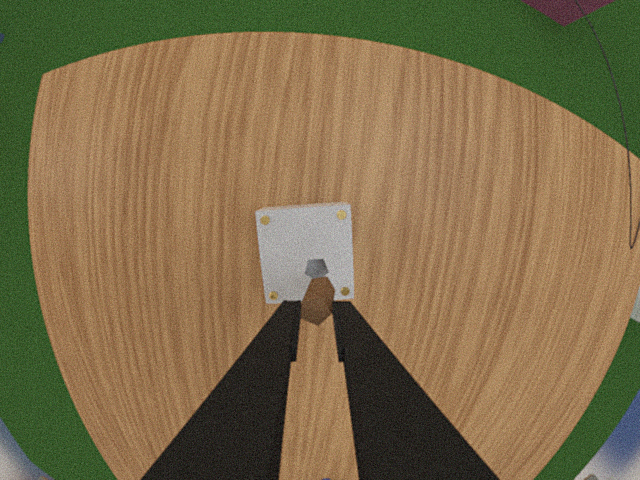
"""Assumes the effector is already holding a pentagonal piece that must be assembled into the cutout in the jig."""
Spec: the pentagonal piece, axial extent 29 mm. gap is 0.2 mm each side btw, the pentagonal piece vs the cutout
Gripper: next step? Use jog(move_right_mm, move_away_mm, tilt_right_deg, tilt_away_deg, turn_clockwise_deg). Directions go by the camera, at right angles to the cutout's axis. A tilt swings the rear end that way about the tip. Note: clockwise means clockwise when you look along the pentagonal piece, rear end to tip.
jog(-2.5, -4.8, 7, 0, 8)
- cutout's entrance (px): [316, 269]
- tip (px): [321, 287]
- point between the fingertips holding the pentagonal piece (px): [316, 306]
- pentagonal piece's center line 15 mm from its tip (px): [318, 298]
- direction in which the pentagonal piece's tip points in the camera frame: [0.11, -0.19, 0.97]
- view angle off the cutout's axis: 17°
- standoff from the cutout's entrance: 19.1 mm
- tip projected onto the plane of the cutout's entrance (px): [321, 276]
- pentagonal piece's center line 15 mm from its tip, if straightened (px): [322, 298]
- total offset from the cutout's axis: 5.4 mm
